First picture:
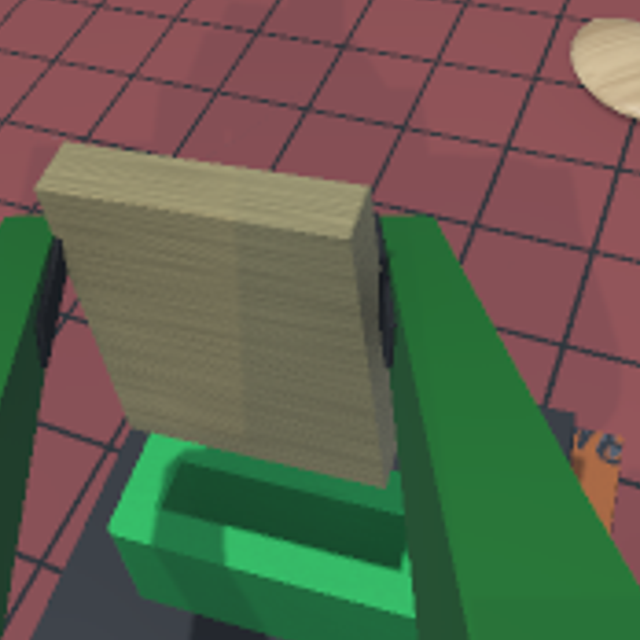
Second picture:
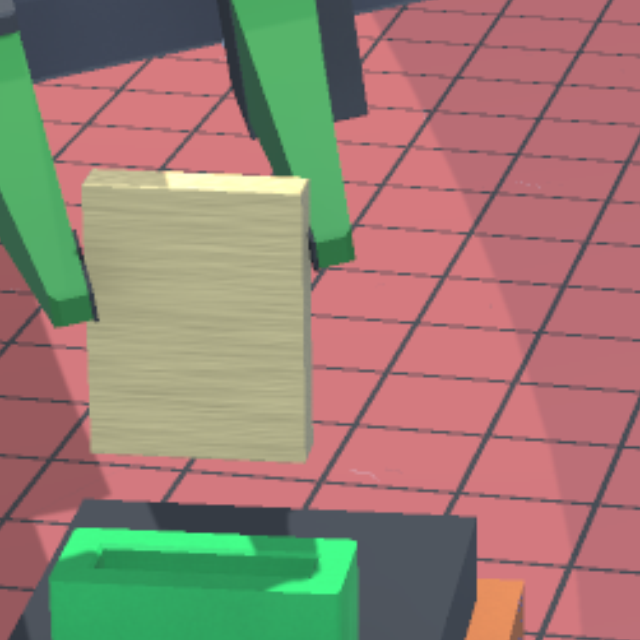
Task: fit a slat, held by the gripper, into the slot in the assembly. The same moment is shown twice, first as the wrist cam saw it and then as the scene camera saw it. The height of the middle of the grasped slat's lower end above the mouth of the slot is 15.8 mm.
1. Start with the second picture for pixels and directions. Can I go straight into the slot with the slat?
Yes. It's lined up and straight, so slide it straight in.

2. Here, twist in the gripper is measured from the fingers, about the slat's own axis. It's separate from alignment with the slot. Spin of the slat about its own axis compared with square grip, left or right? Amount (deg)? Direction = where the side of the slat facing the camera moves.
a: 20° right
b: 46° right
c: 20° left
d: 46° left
c
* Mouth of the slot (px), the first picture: (283, 510)
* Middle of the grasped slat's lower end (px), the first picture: (262, 434)
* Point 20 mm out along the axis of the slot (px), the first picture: (258, 411)
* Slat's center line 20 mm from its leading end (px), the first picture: (230, 315)
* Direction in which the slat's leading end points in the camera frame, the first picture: [0.15, 0.72, 0.68]
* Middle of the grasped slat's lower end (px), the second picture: (202, 449)
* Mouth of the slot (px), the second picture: (205, 560)
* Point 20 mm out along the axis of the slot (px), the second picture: (200, 420)
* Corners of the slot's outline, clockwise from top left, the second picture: (103, 544), (316, 554), (308, 576), (92, 566)
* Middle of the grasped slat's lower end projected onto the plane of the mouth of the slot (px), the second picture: (205, 560)
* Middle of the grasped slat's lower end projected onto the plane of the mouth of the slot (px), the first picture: (282, 510)
